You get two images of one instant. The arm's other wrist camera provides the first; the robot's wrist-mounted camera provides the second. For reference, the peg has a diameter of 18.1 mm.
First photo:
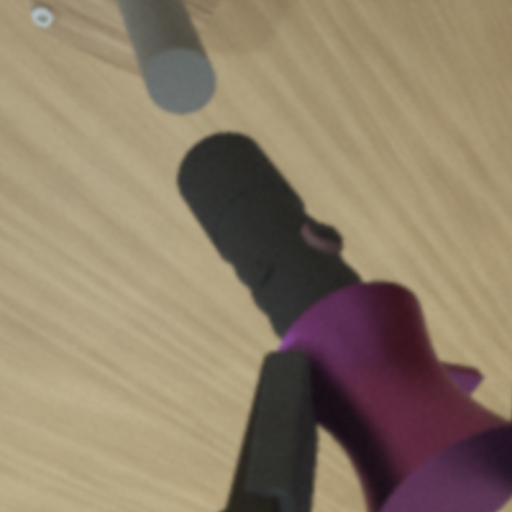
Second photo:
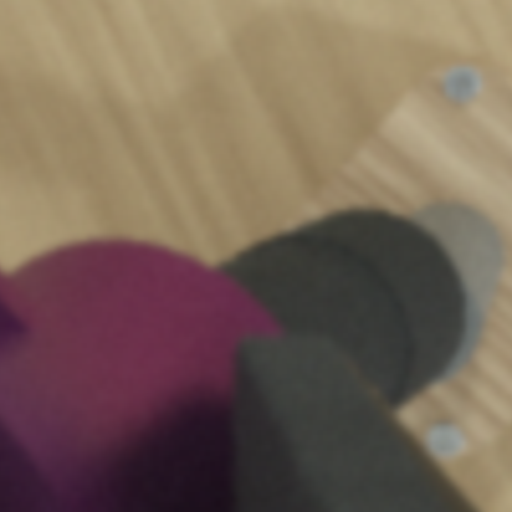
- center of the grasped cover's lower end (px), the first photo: (222, 173)
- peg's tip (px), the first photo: (181, 82)
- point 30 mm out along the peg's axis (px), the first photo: (207, 147)
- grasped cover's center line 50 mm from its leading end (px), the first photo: (312, 297)
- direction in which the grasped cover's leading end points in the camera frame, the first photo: [-0.51, -0.68, 0.53]
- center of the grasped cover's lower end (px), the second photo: (367, 305)
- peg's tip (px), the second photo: (410, 322)
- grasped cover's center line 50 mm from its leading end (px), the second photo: (204, 400)
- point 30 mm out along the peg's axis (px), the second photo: (383, 371)
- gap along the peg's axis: 30.3 mm
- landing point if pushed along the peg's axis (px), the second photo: (397, 263)
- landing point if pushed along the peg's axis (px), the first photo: (196, 108)
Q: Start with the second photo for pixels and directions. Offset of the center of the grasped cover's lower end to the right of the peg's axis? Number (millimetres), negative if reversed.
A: -2.0
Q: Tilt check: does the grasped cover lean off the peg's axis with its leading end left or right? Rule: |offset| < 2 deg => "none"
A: right
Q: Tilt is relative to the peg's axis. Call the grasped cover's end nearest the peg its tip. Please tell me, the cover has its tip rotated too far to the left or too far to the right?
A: Too far to the right.
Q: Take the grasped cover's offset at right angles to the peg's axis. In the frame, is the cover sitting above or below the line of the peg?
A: Above
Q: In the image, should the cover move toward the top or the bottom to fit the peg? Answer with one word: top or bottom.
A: bottom
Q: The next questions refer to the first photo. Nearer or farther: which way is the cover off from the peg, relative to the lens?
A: Farther
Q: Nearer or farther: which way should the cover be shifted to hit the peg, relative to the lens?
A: Nearer
